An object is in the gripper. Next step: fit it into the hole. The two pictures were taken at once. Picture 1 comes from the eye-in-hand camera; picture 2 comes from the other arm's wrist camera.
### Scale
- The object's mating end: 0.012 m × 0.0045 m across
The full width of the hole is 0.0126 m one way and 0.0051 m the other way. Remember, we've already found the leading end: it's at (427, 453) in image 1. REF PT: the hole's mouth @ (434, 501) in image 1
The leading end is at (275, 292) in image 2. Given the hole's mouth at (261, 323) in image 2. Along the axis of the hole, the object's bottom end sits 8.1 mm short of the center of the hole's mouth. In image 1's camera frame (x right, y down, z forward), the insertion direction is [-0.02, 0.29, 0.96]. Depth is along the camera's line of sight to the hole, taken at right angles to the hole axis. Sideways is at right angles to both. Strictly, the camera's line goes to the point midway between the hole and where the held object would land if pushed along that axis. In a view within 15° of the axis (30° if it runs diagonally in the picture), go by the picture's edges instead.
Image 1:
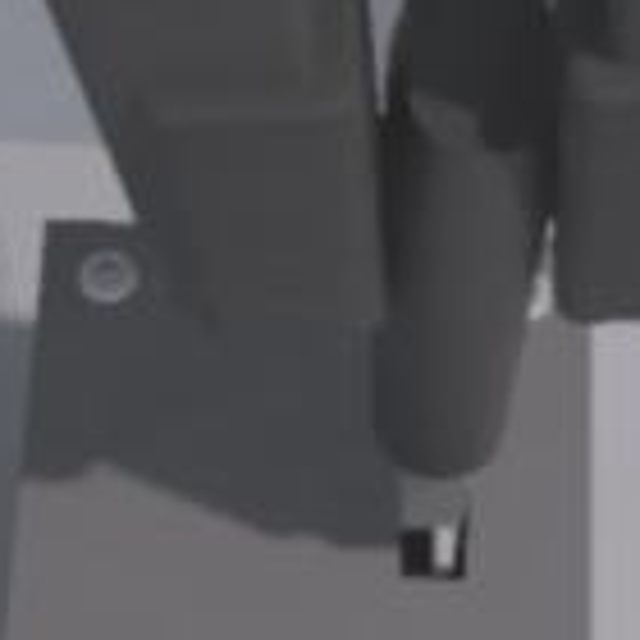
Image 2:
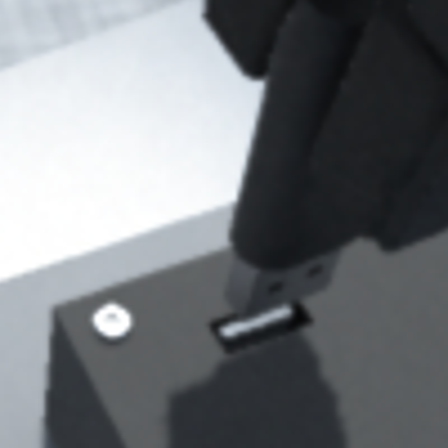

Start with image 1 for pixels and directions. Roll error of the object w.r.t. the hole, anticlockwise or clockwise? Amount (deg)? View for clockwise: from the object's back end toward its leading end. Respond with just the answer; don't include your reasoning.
3 degrees anticlockwise
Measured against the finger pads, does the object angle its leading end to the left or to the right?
left
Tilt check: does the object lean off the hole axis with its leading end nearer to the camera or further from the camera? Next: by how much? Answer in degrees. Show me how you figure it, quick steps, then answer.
Leading end at (427, 453)
30 mm back along its center line: (456, 228)
If it were straight, that would be at (455, 236)
The difference has a component of 9.0 px further from the camera
At about 15.37 px/mm, that's 9.0 / 15.37 = 0.6 mm
Its back end leans asin(0.6 / 30) = 1° that way, so its leading end points nearer to the camera
Answer: 1 degree nearer
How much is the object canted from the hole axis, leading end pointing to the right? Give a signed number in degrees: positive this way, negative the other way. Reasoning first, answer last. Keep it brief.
Leading end at (427, 453)
30 mm back along its center line: (456, 228)
If it were straight, that would be at (455, 236)
The difference has a component of 0.3 px to the right
At about 17.39 px/mm, that's 0.3 / 17.39 = 0.0 mm
Its back end leans asin(0.0 / 30) = 0° that way
Answer: 0
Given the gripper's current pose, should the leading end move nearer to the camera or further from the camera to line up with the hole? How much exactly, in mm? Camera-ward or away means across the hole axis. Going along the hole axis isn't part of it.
0.2 mm nearer
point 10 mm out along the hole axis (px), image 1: (442, 446)
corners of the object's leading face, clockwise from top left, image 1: (395, 378), (456, 378), (461, 530), (398, 530)
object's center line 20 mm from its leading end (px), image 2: (310, 184)
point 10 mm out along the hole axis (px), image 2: (277, 276)
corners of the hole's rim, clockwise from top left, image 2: (206, 323), (294, 291), (315, 323), (226, 355)
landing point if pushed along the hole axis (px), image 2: (262, 329)
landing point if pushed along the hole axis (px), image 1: (422, 497)
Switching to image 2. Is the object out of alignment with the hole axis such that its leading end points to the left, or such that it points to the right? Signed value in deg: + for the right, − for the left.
1
